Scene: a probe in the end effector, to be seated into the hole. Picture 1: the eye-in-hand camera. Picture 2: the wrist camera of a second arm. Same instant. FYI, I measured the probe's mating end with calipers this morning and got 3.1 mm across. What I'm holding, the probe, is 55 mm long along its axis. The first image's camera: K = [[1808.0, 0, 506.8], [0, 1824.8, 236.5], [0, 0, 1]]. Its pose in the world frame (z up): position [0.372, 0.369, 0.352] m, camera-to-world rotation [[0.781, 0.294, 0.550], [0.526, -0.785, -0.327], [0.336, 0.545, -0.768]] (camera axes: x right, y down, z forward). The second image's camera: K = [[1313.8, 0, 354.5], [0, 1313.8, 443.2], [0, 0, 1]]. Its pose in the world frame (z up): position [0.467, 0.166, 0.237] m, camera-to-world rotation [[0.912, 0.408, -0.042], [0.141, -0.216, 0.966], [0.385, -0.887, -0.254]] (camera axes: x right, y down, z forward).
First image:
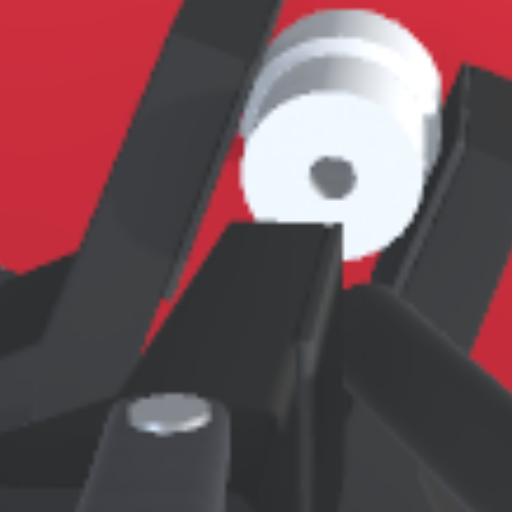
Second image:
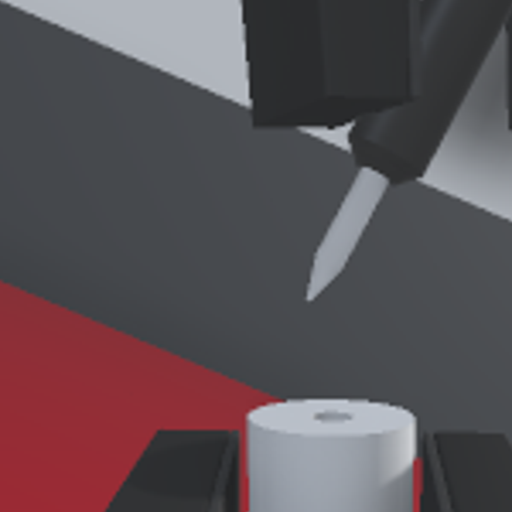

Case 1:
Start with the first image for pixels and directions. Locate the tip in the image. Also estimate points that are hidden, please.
(281, 256)
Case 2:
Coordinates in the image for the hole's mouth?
(332, 177)
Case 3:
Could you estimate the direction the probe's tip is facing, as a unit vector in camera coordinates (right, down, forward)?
[-0.50, -0.37, 0.78]
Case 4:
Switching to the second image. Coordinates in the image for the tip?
(308, 301)
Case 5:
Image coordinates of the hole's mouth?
(331, 416)
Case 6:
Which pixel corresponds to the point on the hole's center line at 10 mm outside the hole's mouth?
(332, 325)
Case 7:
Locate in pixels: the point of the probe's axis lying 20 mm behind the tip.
(399, 130)
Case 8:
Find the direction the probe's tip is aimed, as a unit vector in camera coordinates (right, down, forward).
[-0.47, 0.88, 0.02]
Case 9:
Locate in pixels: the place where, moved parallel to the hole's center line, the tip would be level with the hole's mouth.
(307, 424)
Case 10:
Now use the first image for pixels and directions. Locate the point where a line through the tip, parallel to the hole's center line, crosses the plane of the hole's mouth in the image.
(295, 201)
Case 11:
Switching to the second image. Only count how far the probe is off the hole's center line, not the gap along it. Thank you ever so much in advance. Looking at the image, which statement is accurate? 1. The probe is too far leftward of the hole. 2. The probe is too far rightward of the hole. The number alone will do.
1
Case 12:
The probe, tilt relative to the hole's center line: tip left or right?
Left
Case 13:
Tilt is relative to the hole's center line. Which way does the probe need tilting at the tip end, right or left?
Right
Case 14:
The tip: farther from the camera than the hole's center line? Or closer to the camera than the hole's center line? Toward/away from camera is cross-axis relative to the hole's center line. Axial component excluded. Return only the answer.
Closer
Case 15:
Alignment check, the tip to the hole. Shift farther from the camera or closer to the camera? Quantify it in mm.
3.9 mm farther
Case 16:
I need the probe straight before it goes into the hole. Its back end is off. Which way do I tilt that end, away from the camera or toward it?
Toward the camera.
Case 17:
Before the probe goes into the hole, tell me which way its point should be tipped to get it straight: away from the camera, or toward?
Away
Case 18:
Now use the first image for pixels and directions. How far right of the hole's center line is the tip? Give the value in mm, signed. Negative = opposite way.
-3.1
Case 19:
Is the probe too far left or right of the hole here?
left
